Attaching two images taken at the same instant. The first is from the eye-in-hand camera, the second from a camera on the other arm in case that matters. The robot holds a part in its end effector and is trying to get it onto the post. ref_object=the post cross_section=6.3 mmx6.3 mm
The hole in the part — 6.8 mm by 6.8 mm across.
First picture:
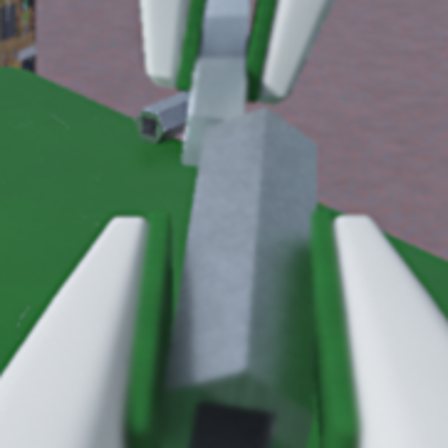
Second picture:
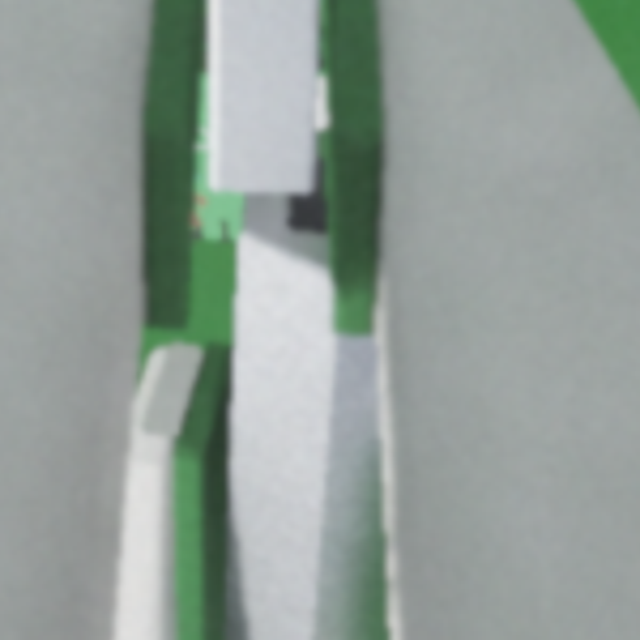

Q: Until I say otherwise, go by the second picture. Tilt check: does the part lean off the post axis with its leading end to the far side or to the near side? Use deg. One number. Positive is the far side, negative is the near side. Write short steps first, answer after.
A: Leading end at (341, 196)
30 mm back along its center line: (318, 496)
If it were straight, that would be at (327, 518)
The difference has a component of 20.8 px to the far side
At about 11.22 px/mm, that's 20.8 / 11.22 = 1.9 mm
Its tail end leans asin(1.9 / 30) = 4° that way, so its leading end points to the near side
Answer: -4

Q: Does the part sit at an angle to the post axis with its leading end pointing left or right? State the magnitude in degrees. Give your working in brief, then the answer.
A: Leading end at (341, 196)
30 mm back along its center line: (318, 496)
If it were straight, that would be at (327, 518)
The difference has a component of 9.4 px left
At about 14.26 px/mm, that's 9.4 / 14.26 = 0.7 mm
Its tail end leans asin(0.7 / 30) = 1° that way, so its leading end points right
Answer: 1 degree right
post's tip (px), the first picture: (212, 143)
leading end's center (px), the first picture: (255, 162)
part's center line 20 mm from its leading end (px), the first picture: (247, 259)
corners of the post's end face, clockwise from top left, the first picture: (190, 113), (245, 123), (235, 172), (180, 163)
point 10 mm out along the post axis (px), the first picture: (209, 182)
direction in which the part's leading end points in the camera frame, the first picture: [0.14, -0.56, 0.82]
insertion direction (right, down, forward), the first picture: [0.11, -0.51, 0.85]
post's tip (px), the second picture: (262, 157)
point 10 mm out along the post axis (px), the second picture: (260, 275)
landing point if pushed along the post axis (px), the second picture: (343, 159)
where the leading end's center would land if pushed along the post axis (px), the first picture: (256, 150)

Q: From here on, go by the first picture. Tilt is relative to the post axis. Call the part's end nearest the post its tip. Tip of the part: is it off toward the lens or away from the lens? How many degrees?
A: Toward the lens, 3°

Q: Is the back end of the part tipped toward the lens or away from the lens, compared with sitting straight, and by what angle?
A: Away from the lens, 3°

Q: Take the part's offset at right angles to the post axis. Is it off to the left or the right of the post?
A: right

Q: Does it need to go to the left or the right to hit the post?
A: left
